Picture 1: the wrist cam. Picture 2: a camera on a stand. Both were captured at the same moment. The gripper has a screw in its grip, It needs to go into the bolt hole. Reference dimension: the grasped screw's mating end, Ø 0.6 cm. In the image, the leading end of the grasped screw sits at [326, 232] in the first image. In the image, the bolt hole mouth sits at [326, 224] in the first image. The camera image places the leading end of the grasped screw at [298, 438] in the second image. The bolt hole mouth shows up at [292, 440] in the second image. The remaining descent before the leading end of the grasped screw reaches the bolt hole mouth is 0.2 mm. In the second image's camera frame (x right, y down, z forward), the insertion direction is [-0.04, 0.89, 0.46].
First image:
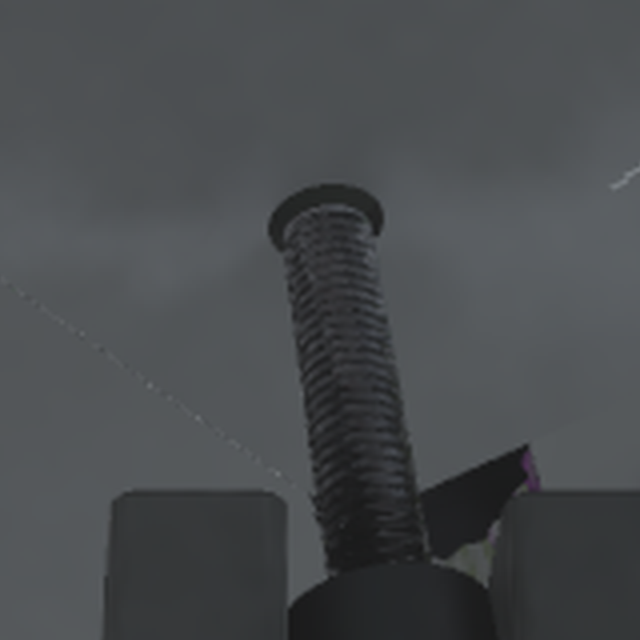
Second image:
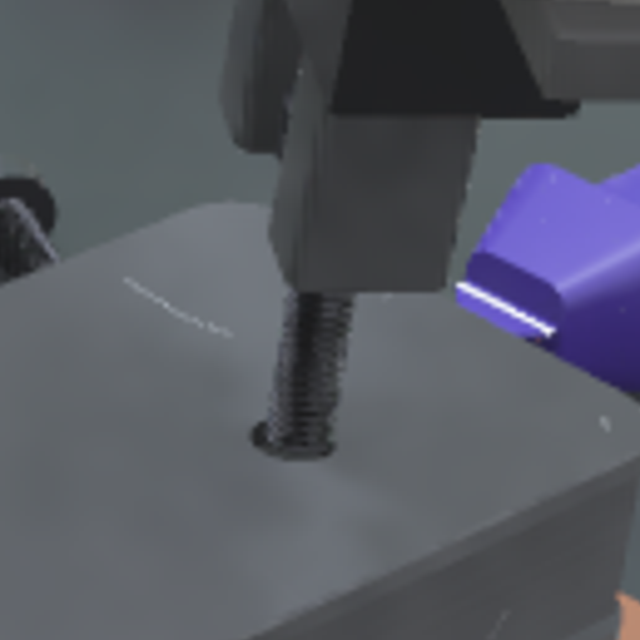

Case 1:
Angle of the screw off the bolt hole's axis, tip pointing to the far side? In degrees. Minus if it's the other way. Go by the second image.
0

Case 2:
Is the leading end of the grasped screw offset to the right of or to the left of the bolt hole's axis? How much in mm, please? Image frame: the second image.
Right, 0.6 mm

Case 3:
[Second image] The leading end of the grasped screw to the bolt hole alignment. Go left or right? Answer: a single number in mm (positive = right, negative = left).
-0.6

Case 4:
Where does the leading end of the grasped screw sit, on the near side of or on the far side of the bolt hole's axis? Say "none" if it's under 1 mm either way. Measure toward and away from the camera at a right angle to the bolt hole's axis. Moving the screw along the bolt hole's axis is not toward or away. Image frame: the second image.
none
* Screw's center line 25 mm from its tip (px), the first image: [379, 571]
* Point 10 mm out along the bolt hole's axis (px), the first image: [345, 349]
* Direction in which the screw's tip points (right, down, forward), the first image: [-0.10, -0.82, 0.57]
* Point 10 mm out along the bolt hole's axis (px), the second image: [307, 342]
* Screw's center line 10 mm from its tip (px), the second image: [314, 340]
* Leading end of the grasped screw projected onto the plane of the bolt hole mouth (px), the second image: [298, 439]
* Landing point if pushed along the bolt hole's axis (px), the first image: [326, 231]
